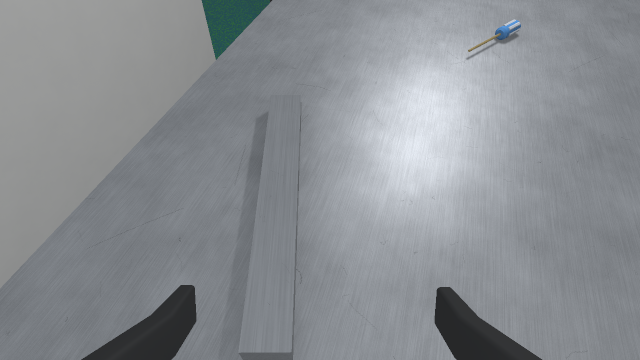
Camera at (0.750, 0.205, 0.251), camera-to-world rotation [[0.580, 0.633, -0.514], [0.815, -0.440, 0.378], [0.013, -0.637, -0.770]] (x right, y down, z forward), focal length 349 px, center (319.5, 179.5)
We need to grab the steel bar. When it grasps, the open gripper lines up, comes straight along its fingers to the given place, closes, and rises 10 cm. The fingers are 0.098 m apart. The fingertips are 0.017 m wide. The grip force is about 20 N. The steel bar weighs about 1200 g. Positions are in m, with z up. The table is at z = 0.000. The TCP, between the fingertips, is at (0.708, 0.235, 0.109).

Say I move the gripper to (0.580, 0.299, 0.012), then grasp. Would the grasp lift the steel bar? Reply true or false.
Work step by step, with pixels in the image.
Open fingertips: (235, 183) and (346, 184)
Their height above the table: 0.012 m
Way in: clear.
The fingers overlap it by 0.021 m from their tips.
Width at the pads: 0.032 m
Once gripped, the pads press on it head-on.
Weight: about 1200 g
Center of mass: (279, 194)
The pads can hold that.
Answer: true

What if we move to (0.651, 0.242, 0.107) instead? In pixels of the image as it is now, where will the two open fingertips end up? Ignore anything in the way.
(165, 204) and (359, 206)

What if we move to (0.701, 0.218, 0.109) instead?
(149, 314) and (393, 316)

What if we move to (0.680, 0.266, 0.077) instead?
(244, 250) and (421, 252)

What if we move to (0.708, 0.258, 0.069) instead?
(258, 306) and (445, 307)

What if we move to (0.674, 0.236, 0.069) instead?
(191, 279) and (370, 281)

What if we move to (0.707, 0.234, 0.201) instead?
(73, 138) and (547, 144)

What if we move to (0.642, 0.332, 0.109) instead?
(304, 124) and (464, 126)
